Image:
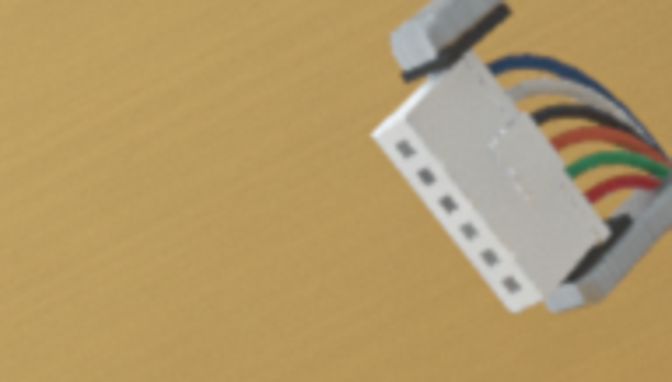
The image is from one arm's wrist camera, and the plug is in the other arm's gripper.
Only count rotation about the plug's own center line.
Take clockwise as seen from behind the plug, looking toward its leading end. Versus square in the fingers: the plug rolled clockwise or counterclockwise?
Clockwise
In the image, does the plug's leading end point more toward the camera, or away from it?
Toward
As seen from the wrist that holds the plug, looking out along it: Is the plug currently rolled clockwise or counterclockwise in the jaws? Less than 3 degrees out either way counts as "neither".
Clockwise
